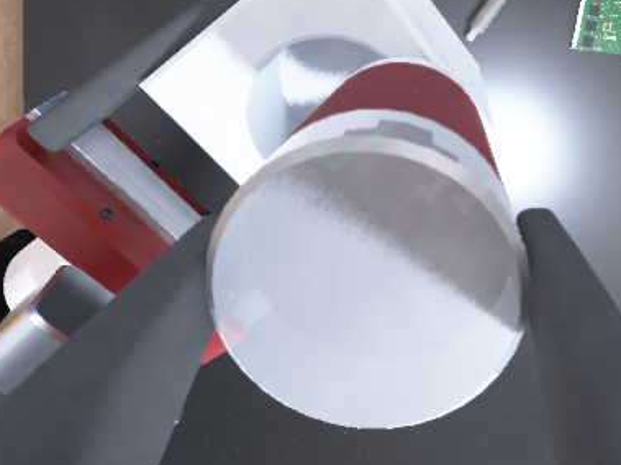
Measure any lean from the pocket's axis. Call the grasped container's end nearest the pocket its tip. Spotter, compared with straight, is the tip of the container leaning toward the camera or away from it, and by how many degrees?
Away from the camera, 10°

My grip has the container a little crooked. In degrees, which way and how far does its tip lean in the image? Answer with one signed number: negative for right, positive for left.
-3°

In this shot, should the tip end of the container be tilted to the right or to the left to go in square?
It should be tilted to the left.

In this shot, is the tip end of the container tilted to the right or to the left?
It's tilted to the right.

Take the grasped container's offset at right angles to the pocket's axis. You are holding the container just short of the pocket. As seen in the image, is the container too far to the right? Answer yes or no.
Yes

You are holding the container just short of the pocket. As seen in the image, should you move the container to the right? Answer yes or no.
No

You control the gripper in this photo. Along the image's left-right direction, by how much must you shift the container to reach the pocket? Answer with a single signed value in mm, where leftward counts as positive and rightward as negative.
+26.3 mm
